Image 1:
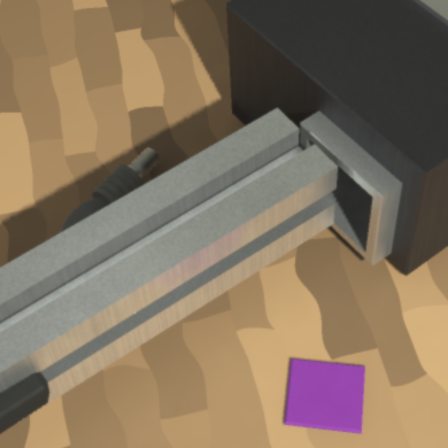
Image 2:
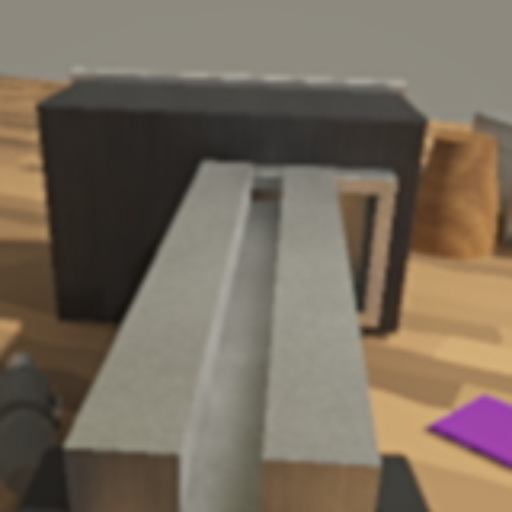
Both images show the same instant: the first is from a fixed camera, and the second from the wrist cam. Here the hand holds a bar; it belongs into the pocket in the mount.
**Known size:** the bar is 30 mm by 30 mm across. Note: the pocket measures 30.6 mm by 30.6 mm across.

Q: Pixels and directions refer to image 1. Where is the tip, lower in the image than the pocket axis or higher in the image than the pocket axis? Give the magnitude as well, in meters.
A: 0.013 m higher
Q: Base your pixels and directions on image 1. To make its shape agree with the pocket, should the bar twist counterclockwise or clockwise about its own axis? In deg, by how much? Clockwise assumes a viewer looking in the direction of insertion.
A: 0 degrees
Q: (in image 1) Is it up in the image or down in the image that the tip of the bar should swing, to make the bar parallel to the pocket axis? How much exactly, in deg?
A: 2 degrees up
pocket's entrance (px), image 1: [336, 195]
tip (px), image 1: [305, 166]
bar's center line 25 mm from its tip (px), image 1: [242, 204]
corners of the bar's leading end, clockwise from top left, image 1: [277, 107], [337, 166], [333, 223], [277, 166]
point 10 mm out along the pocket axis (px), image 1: [312, 211]
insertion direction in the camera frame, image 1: [0.81, -0.51, 0.31]
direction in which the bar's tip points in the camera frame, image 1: [0.83, -0.49, 0.28]
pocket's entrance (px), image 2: [310, 253]
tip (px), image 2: [265, 229]
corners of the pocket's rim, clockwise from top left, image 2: [251, 188], [379, 193], [365, 313], [247, 309]
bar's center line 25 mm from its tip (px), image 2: [260, 263]
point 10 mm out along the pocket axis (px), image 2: [312, 266]
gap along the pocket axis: 0.003 m
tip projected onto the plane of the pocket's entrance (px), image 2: [265, 225]
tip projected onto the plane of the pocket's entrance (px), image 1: [313, 161]
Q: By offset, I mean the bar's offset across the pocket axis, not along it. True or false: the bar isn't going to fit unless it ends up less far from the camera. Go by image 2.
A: False
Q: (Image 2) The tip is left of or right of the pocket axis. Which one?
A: left
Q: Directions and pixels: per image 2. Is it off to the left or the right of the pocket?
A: left
